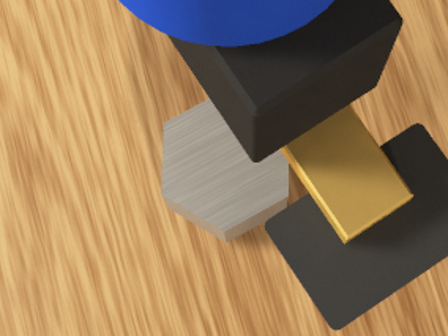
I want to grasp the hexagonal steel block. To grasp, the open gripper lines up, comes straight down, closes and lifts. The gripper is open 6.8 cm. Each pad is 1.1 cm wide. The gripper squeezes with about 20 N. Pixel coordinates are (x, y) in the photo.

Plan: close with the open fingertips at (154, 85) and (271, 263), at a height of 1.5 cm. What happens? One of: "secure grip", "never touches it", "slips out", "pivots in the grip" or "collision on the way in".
secure grip
